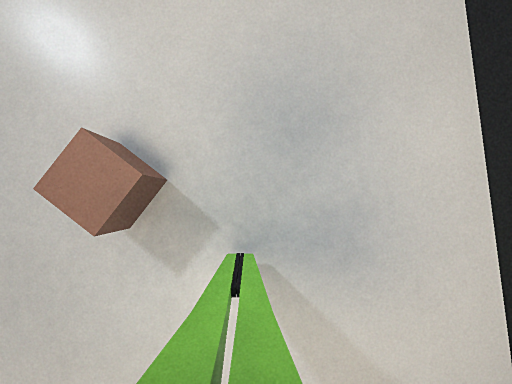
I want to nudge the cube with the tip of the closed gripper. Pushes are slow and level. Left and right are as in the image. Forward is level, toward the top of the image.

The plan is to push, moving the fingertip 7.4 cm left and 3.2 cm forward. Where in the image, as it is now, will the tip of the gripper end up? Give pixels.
(118, 204)

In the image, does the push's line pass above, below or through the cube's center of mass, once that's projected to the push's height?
Below it

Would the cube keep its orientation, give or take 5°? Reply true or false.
false

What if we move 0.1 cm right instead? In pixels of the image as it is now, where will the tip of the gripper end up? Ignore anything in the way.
(241, 256)

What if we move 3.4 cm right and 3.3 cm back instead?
(295, 311)

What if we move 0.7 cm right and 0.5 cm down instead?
(251, 254)

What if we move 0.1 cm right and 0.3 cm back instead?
(241, 262)
